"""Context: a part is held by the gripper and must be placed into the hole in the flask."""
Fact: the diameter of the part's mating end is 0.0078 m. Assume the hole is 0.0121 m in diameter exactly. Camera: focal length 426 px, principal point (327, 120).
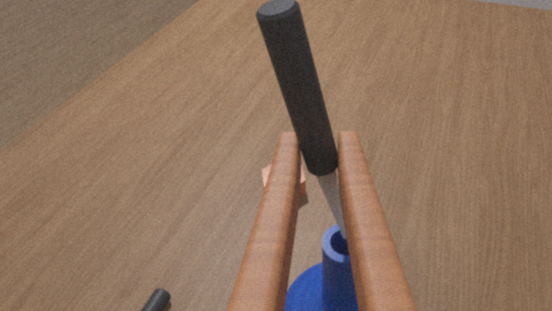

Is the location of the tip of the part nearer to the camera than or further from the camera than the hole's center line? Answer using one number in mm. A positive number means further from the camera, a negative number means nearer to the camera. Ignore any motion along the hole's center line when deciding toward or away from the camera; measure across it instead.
0.6
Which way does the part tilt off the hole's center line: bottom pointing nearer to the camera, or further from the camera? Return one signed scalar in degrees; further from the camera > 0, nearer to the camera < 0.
1
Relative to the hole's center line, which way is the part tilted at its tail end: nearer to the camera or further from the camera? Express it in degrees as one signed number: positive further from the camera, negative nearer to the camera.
-1
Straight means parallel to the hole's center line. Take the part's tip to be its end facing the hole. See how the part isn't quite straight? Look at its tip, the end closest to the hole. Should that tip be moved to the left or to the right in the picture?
Left
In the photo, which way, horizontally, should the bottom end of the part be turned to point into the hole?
Left
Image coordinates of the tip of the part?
(344, 237)
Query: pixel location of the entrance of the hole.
(344, 242)
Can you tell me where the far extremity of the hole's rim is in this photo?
(345, 229)
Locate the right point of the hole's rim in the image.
(359, 243)
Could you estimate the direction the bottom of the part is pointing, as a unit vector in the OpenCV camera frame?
[0.20, 0.75, 0.63]
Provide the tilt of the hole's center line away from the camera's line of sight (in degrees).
35°
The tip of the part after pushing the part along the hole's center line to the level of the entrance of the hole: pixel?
(344, 240)
